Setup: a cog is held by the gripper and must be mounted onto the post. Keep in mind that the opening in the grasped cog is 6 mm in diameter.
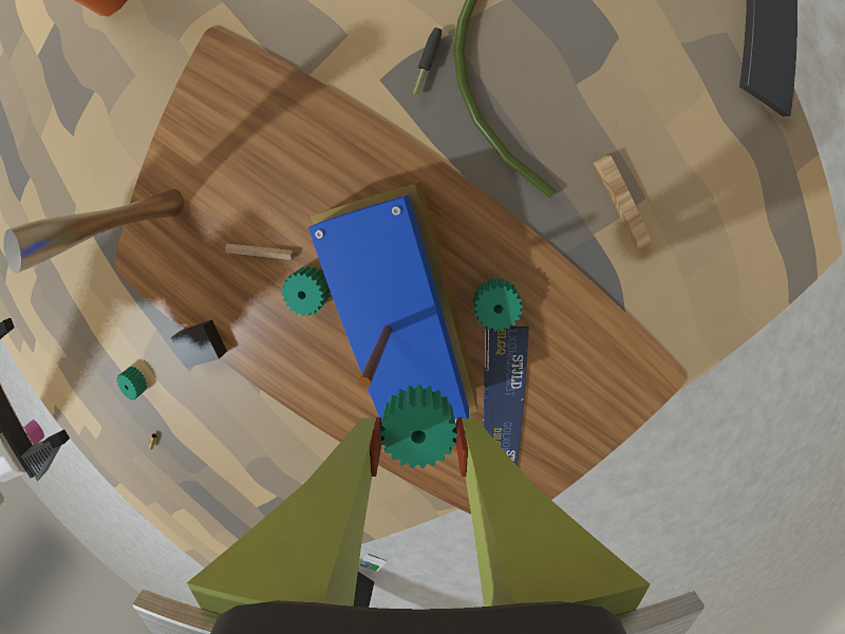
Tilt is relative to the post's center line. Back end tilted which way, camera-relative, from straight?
Toward the camera.
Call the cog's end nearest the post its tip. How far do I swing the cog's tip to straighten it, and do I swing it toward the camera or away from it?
11°, toward the camera
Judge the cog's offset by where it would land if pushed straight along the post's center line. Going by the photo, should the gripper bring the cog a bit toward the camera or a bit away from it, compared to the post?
A bit toward the camera, 6.9 mm.
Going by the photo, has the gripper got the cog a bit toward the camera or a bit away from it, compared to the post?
A bit away from the camera, 6.9 mm.
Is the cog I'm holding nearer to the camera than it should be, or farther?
It's farther than it should be.
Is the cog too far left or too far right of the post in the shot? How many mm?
Right, 26.7 mm
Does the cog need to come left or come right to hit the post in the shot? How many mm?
Left, 26.7 mm
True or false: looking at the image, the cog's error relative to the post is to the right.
True
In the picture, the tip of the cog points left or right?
left
